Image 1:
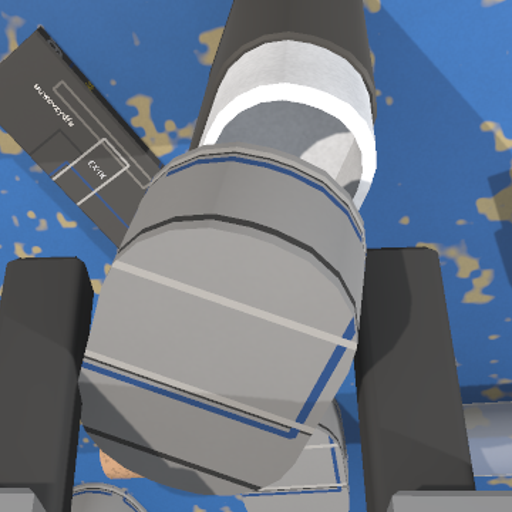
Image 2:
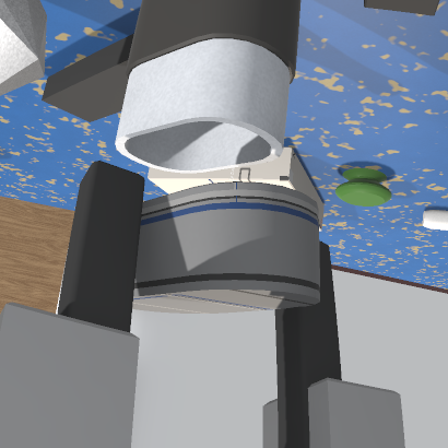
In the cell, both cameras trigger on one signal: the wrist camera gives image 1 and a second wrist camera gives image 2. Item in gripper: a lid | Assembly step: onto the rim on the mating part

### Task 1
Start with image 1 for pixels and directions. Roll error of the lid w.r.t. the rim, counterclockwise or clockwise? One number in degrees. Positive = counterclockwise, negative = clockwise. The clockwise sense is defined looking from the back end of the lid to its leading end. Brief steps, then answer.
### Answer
Across its leading end, its midline runs from [127, 251] to [333, 322]
Matched to the rim, that would run from [128, 249] to [331, 324]
So it's rolled about 2° counterclockwise
So: 2

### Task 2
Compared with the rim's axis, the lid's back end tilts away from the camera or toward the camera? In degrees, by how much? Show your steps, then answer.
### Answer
If it were straight, the lid would be seen about 34° from end-on
It's seen about 40° from end-on
Its back end leans 40 - 34 = 6° away from the camera, so its leading end points toward the camera
So: Away, 6°

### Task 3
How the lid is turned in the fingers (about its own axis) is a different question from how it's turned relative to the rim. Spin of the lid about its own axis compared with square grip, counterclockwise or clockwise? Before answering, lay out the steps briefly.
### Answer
Across its leading end, its midline runs from [127, 251] to [333, 322]
Square in the fingers, that would run from [126, 279] to [340, 295]
So it's rolled about 19° clockwise
So: Clockwise

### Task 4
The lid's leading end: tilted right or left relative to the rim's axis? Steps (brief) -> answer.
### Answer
Leading end at [230, 287]
10 mm back along its center line: [217, 333]
If it were straight, that would be at [224, 328]
The difference has a component of 6.4 px left
At about 7.51 px/mm, that's 6.4 / 7.51 = 0.9 mm
Its back end leans asin(0.9 / 10) = 5° that way, so its leading end points right
So: Right

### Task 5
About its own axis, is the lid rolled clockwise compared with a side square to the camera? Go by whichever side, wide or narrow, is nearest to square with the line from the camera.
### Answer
Yes

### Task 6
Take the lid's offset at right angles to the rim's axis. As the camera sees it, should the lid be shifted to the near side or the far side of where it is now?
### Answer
the near side

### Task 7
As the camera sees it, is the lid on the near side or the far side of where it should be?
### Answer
the far side
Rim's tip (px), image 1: [266, 213]
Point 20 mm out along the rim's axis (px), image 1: [259, 285]
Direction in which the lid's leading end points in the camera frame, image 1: [0.24, -0.65, 0.72]
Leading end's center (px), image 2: [211, 214]
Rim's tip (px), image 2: [194, 148]
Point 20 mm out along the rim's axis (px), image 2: [181, 235]
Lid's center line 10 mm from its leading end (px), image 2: [210, 260]
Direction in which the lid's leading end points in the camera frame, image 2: [0.04, -0.98, 0.21]
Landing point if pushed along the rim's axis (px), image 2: [220, 150]
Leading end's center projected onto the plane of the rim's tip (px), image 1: [237, 234]

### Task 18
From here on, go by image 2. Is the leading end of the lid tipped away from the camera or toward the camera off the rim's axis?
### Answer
Away

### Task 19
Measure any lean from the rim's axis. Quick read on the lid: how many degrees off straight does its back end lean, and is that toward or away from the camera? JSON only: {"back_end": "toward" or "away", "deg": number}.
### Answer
{"back_end": "toward", "deg": 2}

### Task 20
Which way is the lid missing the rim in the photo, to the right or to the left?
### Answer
It's missing it to the right.

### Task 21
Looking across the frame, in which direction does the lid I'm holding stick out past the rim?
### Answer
To the right.
